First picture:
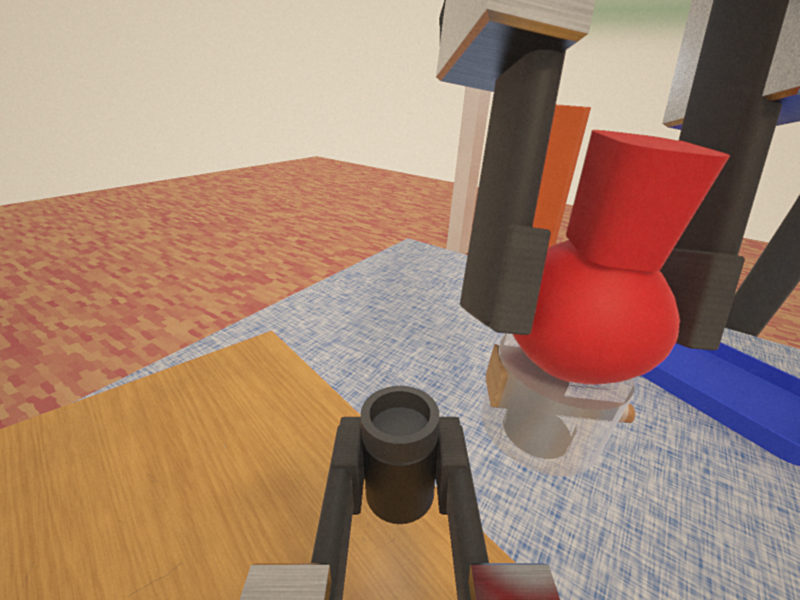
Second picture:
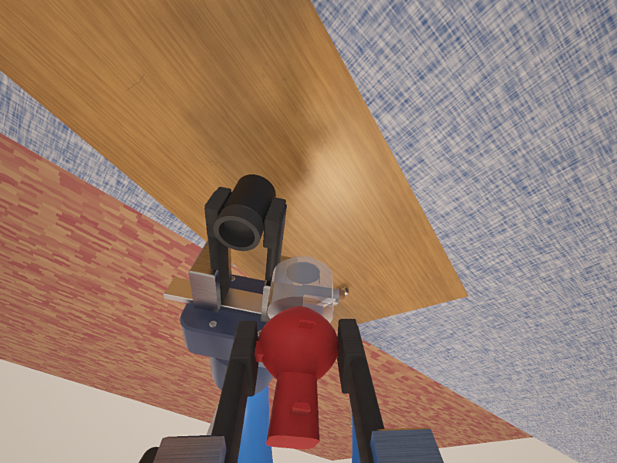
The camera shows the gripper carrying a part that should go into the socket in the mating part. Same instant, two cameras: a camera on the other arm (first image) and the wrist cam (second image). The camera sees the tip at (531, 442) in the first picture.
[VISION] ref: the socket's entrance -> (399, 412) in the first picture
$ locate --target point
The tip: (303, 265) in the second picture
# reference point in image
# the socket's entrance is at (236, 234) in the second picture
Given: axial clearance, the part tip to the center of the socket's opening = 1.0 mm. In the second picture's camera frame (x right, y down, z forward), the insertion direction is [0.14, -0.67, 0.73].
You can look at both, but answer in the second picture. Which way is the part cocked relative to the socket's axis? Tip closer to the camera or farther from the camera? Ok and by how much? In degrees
closer, 1°
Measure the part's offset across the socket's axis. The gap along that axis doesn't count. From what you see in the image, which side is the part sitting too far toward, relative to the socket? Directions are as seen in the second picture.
The right
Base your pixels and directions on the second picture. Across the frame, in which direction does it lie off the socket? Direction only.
right
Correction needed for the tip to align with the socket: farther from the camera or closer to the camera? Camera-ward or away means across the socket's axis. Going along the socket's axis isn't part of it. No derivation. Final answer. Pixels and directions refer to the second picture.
closer
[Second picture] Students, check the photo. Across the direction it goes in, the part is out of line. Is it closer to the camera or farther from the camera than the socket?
Farther
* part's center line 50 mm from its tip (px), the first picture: (593, 289)
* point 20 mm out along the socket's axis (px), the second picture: (223, 263)
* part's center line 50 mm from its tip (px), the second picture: (297, 357)
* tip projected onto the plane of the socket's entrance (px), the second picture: (303, 264)
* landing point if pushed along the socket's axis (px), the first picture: (530, 444)
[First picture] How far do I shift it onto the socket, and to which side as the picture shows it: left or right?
39.1 mm to the left
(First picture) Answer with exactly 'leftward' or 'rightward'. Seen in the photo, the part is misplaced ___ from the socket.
rightward
